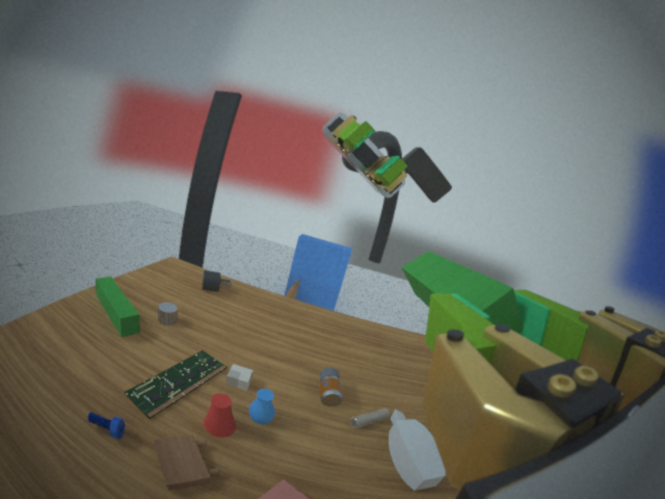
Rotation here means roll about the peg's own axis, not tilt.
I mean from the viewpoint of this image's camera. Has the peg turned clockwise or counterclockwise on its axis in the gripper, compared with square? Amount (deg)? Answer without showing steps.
counterclockwise, 31°
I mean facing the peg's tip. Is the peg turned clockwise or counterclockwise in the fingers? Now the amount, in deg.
clockwise, 31°
